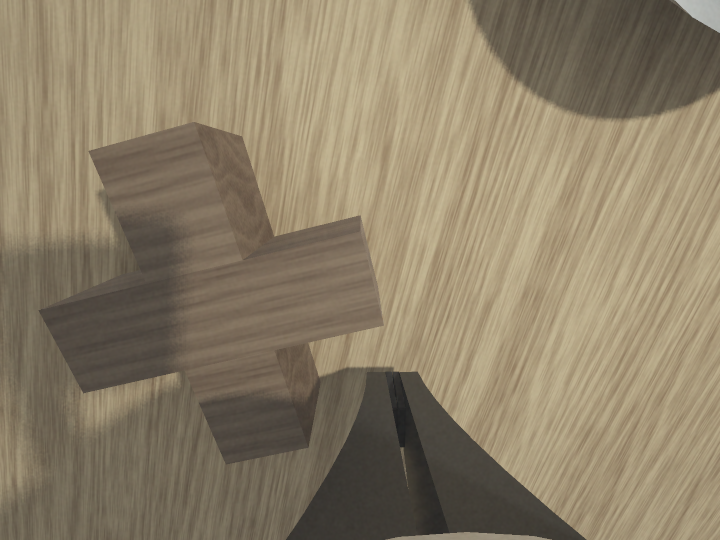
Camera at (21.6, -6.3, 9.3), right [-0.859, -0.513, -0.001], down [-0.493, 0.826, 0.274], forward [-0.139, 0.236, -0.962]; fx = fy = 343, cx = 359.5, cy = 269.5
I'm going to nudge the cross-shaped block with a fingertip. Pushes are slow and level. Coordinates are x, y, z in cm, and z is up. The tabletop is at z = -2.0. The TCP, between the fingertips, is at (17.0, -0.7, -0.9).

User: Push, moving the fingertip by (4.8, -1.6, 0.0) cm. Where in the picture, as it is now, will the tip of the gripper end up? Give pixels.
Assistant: (288, 281)

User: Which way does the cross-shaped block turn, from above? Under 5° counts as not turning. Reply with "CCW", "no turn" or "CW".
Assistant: CCW

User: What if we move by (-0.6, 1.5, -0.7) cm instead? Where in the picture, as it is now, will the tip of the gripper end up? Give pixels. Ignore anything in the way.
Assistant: (383, 412)

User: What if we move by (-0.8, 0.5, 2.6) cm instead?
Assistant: (415, 469)

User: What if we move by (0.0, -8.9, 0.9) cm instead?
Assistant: (580, 151)
